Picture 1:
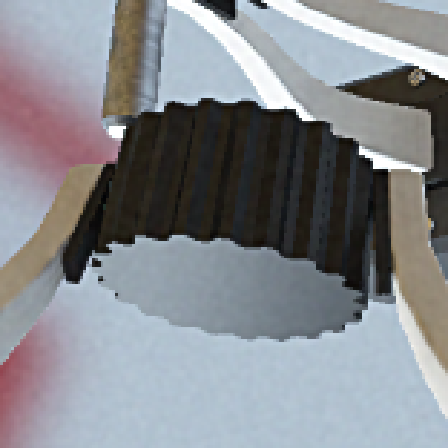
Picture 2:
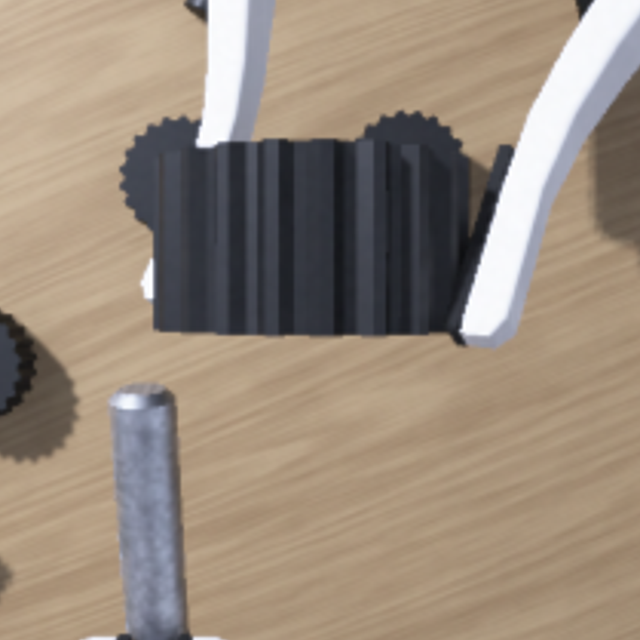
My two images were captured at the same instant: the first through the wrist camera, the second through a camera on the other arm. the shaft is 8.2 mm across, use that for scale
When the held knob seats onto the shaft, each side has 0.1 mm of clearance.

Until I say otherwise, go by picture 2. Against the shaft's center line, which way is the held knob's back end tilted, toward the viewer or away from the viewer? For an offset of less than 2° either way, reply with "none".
Away
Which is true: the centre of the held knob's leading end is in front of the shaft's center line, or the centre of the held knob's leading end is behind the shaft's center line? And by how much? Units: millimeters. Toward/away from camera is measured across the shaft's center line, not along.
6 mm in front
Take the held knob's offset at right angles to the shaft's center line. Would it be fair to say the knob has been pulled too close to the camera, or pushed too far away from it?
pulled
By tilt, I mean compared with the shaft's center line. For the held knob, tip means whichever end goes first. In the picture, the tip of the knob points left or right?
left
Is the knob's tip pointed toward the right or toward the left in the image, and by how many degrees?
Toward the left, 2°
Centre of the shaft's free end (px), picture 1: (127, 132)
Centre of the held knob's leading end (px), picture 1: (247, 167)
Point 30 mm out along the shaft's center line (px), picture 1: (110, 328)
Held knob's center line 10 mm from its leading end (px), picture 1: (237, 232)
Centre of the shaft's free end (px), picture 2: (141, 388)
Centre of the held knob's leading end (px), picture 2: (312, 329)
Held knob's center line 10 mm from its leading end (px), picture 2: (312, 240)
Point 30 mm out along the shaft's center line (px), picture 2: (130, 135)
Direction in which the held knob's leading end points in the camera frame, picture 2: [0.00, 1.00, 0.08]
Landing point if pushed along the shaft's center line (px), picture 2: (312, 397)
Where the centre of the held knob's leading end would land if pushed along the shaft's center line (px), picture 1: (250, 115)
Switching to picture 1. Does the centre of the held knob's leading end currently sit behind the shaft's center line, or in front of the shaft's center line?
In front
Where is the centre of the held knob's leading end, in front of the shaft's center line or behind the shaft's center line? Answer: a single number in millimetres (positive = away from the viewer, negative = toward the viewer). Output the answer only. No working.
-11
